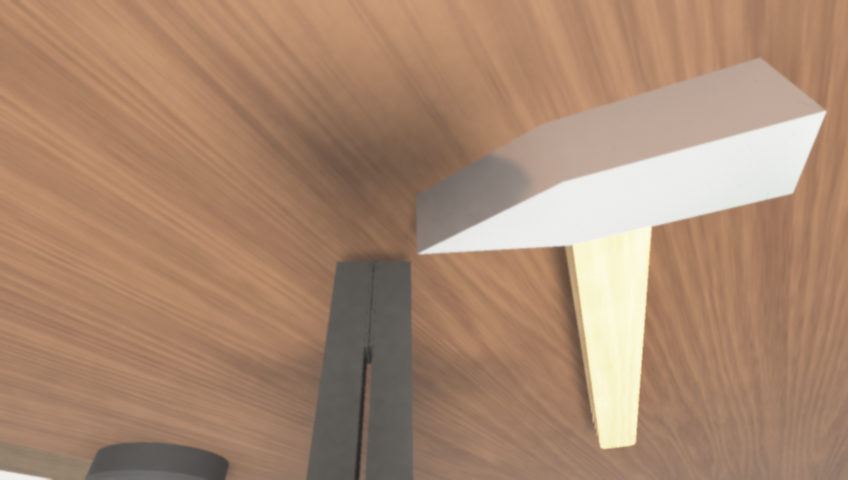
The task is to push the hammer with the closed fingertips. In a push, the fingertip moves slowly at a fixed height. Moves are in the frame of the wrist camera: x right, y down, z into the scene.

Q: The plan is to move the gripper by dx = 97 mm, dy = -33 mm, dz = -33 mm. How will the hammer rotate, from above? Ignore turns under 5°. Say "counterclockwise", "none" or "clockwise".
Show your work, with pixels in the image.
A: The push goes from (375, 271) to (763, 143).
In the image, it goes mostly right.
The center of mass is at (613, 213).
The push's line passes above the center of mass.
Pushing right, above the center of mass, turns it clockwise.
Answer: clockwise
